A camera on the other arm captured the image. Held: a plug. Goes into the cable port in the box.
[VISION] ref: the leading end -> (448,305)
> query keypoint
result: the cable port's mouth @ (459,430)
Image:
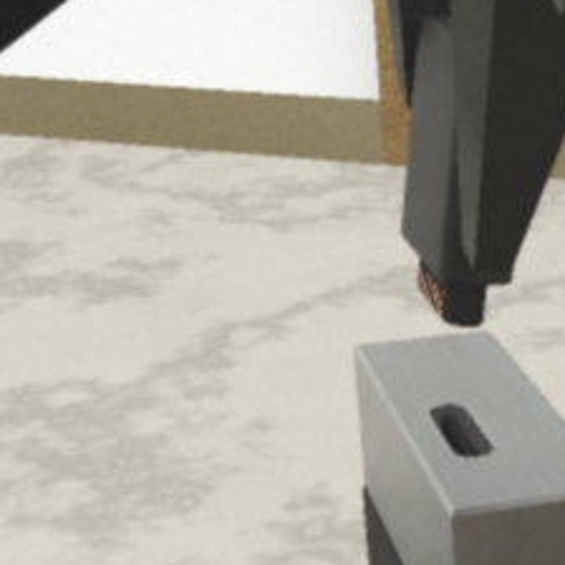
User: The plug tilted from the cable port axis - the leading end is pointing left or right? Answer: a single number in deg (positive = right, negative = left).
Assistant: -9

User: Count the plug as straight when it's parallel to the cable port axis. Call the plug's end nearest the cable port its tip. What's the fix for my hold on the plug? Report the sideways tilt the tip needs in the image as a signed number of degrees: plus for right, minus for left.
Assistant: 9°

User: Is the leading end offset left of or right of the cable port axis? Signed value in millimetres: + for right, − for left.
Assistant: -1

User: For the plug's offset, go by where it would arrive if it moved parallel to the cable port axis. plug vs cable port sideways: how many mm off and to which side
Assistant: 1 mm, left

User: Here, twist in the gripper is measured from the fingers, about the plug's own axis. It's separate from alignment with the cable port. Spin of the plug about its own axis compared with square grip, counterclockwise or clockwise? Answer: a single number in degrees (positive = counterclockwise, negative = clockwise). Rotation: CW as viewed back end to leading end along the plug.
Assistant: -4

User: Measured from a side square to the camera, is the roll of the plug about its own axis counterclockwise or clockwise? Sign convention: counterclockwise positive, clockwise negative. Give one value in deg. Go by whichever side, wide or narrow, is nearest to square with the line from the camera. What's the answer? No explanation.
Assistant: 16

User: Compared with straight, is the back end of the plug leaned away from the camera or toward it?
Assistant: Away from the camera

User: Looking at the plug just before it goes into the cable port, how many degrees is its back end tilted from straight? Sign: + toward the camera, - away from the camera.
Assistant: -2°
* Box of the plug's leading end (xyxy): [417, 284, 482, 328]
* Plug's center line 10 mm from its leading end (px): (456,240)
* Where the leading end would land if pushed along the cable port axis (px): (455,436)
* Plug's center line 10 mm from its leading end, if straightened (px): (445,240)
